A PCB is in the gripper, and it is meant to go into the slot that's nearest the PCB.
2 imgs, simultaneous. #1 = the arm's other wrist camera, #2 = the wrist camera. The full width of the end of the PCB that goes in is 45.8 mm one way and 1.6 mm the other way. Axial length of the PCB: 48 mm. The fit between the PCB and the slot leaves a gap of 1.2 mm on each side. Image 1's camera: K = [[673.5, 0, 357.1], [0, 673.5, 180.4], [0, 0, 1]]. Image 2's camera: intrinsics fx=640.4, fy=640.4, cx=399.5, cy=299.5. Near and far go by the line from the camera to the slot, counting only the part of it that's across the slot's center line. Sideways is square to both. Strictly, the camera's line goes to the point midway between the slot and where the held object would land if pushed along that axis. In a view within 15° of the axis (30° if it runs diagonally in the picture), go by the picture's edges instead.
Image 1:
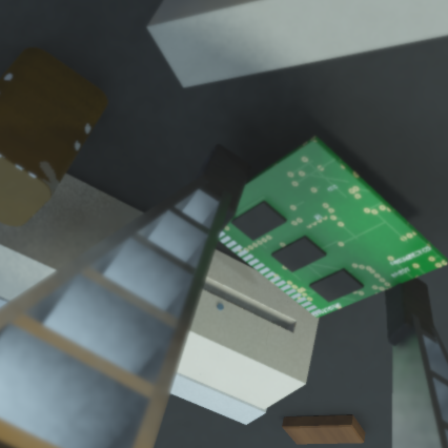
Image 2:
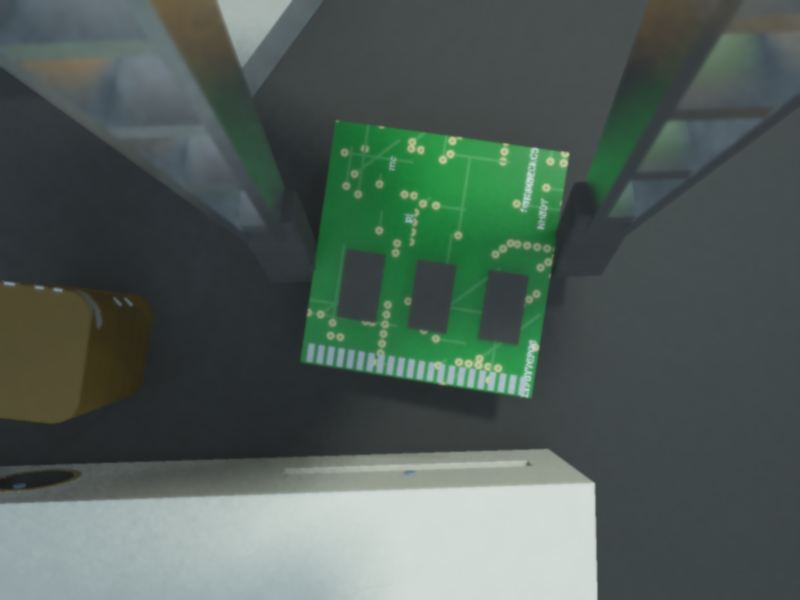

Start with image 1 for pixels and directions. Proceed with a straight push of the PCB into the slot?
No. Tilt the PCB's tail end 9.7° toward the top of the picture, pivoting on its leading end. Turn it 6.2° anticlockwise, as seen from its tail end. Move the PCB 1.4 mm toward the top of the picture. Then push it straight in.
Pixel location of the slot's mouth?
[224, 292]
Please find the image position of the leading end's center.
[258, 269]
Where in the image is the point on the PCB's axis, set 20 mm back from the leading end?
[305, 244]
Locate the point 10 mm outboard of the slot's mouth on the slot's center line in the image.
[240, 277]
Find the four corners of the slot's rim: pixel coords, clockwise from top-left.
[150, 249], [295, 321], [293, 332], [145, 261]
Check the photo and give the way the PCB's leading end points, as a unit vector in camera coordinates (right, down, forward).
[-0.70, 0.39, 0.60]
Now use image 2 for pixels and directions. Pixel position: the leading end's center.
[414, 379]
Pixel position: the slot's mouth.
[408, 467]
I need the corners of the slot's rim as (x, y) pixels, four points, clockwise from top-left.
[286, 468], [526, 461], [531, 465], [283, 474]
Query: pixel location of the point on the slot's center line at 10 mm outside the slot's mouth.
[407, 416]
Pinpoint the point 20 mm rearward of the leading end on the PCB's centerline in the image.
[430, 279]
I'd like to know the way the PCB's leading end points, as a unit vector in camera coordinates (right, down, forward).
[-0.15, 0.99, 0.02]
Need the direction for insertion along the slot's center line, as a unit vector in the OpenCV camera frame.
[0.02, 1.00, -0.02]
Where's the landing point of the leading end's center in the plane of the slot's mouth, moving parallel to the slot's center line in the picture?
[416, 466]
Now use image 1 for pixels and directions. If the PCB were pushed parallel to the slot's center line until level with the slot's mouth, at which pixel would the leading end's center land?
[229, 294]
